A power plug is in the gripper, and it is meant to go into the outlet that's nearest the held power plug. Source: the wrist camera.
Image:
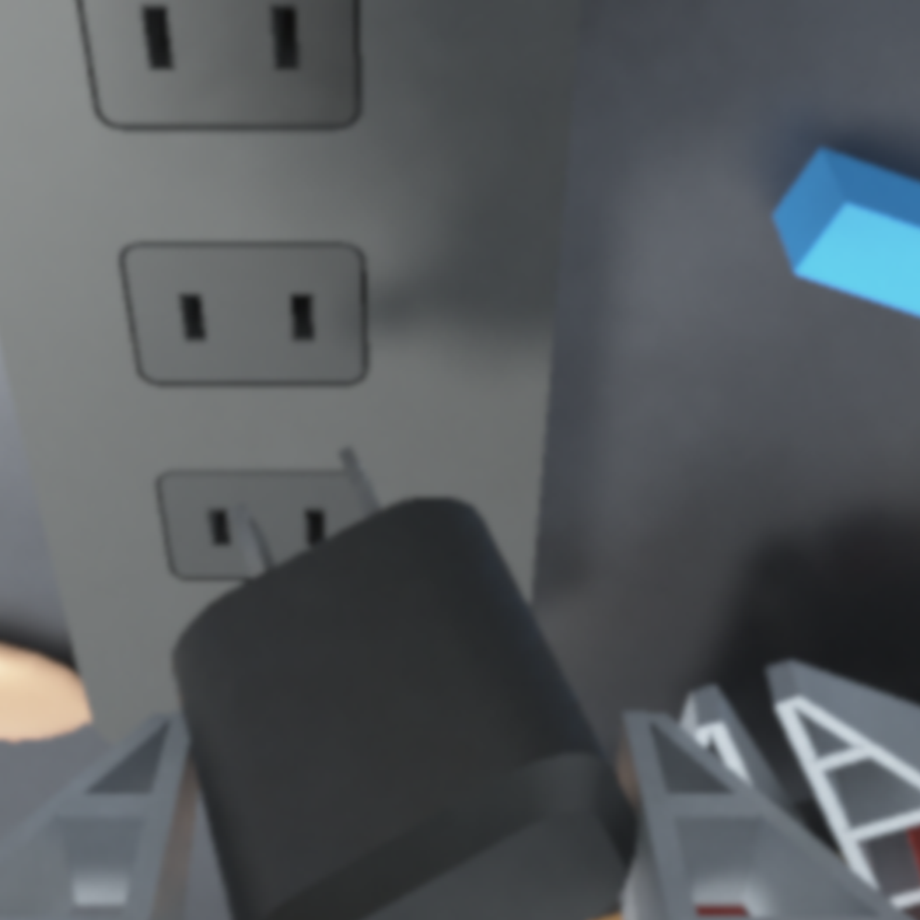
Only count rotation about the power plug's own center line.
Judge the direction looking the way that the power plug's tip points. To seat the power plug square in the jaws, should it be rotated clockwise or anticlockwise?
clockwise
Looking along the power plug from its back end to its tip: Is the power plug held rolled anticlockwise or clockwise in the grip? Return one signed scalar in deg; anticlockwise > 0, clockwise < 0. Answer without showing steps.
19
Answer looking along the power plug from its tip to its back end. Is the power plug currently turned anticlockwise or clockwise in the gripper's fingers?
clockwise
